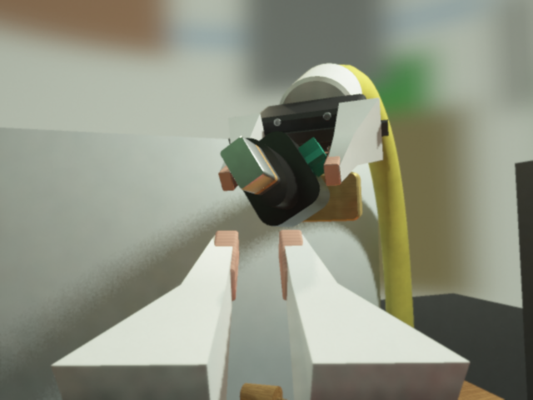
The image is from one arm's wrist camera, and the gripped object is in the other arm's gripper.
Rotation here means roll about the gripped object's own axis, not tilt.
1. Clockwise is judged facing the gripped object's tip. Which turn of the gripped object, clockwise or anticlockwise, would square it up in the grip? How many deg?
31.6° clockwise
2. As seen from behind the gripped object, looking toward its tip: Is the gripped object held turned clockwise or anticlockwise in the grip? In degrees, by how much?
31.6° clockwise
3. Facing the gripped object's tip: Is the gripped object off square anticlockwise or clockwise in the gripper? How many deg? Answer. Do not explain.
31.6° anticlockwise
